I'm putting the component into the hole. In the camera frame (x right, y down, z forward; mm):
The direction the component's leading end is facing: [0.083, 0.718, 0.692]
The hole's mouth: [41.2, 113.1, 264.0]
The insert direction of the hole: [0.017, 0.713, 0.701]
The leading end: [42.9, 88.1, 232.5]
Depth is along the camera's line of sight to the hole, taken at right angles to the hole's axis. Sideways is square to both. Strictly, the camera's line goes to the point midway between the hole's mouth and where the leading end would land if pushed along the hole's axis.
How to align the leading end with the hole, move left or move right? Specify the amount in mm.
Left, 3.9 mm
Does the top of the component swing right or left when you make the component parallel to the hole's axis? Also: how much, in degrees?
Right, 4 degrees
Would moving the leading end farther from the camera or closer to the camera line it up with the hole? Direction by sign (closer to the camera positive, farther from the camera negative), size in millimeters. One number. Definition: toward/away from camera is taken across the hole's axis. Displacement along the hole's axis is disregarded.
-3.8
